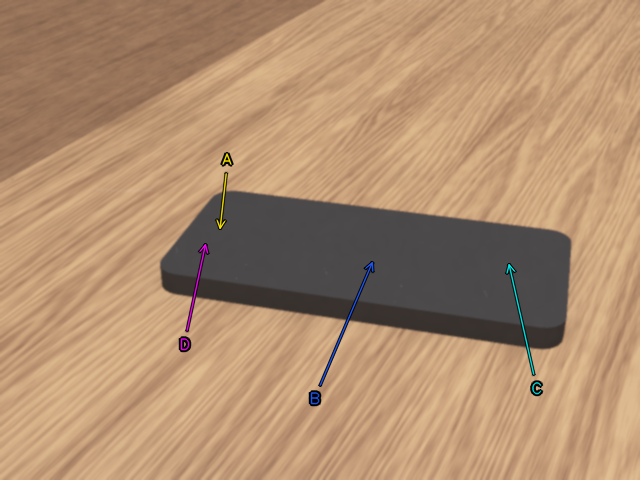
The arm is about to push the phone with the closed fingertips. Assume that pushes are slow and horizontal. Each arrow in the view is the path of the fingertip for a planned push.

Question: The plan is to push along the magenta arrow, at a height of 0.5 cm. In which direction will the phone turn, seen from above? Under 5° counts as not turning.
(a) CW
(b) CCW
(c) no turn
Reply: a
